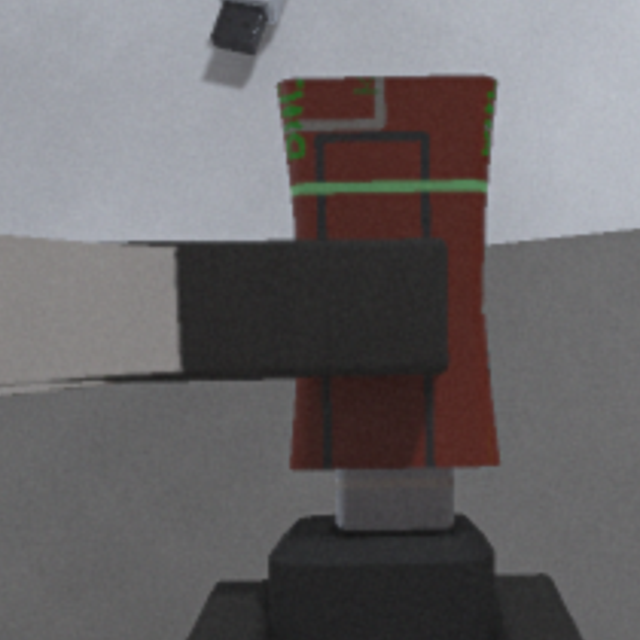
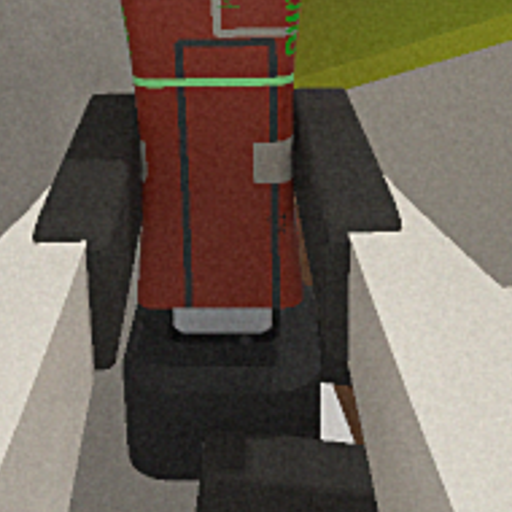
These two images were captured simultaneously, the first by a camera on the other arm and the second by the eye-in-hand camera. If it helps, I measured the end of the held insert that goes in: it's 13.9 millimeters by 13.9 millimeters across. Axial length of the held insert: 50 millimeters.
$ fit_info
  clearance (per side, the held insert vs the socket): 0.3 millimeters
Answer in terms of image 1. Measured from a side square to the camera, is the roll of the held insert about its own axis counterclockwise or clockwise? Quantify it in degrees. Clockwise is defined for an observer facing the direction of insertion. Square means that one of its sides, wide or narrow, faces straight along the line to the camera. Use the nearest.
0.3 degrees counterclockwise

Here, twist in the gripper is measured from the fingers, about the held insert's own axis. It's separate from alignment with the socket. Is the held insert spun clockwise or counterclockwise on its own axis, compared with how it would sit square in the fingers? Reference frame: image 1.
Clockwise
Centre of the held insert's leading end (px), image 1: [395, 521]
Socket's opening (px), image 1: [394, 526]
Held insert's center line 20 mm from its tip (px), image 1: [392, 359]
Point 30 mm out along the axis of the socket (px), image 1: [389, 280]
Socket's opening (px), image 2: [225, 307]
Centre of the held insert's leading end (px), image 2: [224, 304]
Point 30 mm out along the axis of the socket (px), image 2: [220, 116]
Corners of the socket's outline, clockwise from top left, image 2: [181, 279], [274, 279], [276, 339], [171, 339]
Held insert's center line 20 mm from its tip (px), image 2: [220, 179]
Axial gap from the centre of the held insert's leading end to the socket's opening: 0.5 mm
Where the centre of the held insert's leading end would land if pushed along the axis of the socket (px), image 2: [225, 307]
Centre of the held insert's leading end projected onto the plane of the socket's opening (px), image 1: [395, 525]
